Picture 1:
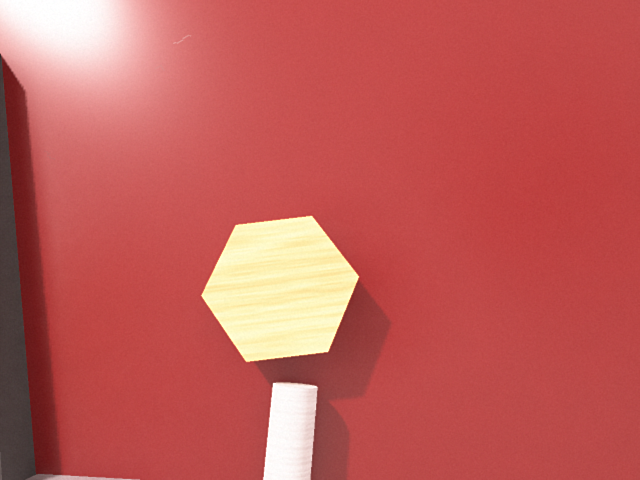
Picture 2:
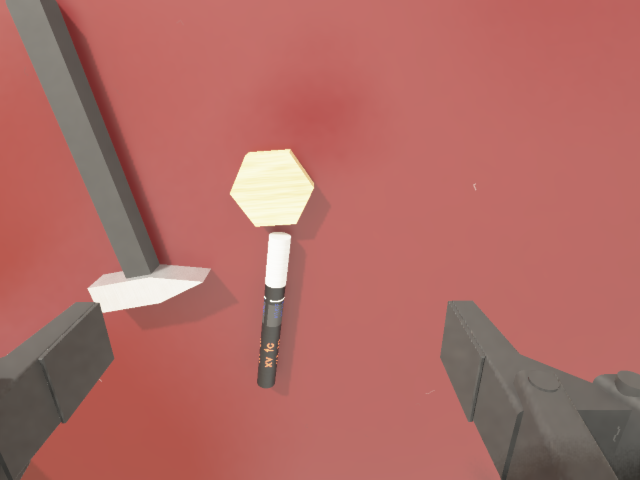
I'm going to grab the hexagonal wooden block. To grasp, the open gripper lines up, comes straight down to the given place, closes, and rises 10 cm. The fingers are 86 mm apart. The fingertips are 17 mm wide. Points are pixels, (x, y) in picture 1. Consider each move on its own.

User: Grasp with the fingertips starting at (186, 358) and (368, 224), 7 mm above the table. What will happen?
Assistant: It's held firmly, and lifts cleanly.

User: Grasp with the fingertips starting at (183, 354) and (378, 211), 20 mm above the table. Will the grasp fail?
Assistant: Yes.

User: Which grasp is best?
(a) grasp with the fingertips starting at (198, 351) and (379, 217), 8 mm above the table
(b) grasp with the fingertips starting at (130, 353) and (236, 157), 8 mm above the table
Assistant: (a)

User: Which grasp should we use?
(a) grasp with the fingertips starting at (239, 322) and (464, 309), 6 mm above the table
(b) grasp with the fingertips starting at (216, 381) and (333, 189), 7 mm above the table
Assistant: (b)

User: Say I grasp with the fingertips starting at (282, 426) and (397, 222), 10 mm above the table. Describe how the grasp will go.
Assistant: A finger hits the marker on the way in.

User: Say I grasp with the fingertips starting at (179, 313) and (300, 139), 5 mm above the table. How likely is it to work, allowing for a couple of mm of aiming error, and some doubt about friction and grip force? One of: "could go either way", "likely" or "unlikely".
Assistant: could go either way
